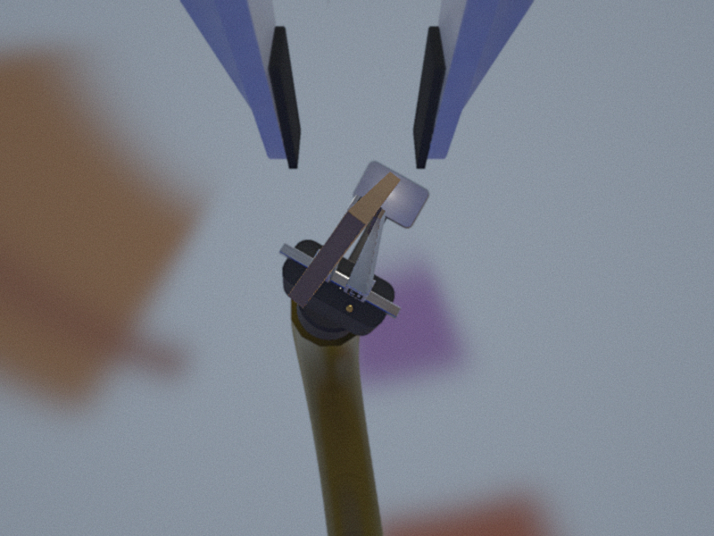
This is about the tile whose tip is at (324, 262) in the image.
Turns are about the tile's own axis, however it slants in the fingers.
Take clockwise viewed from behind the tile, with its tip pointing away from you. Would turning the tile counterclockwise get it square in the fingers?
No
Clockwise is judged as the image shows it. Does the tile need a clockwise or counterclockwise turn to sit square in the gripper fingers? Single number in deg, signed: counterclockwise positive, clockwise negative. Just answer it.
8.4
